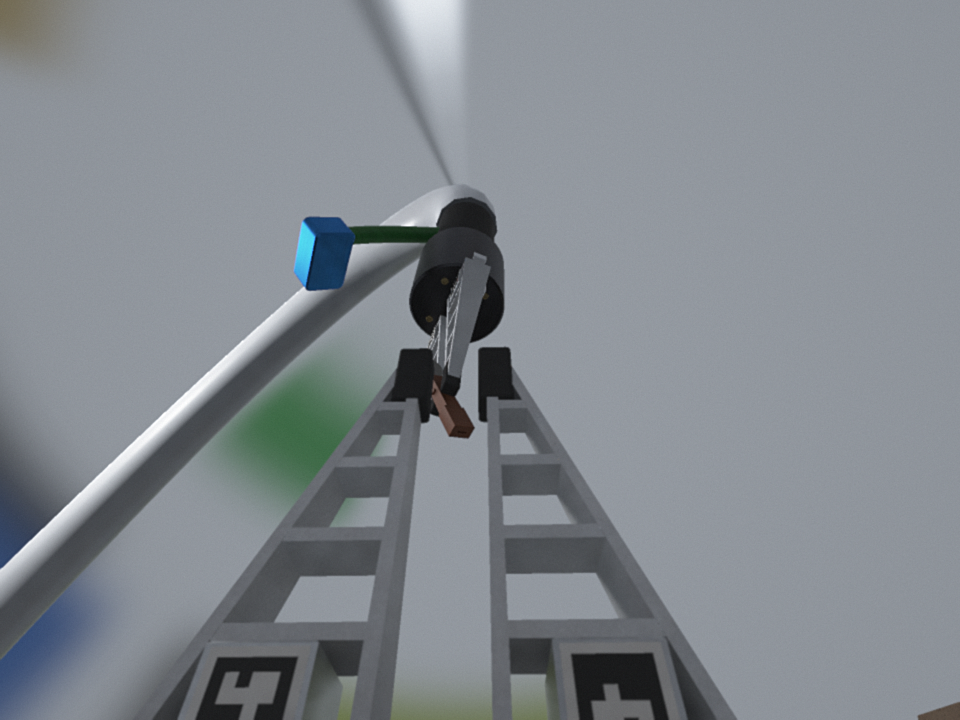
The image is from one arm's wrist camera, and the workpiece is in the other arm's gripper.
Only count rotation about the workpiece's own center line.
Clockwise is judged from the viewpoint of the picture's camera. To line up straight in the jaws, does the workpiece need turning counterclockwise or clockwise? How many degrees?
counterclockwise, 9 degrees
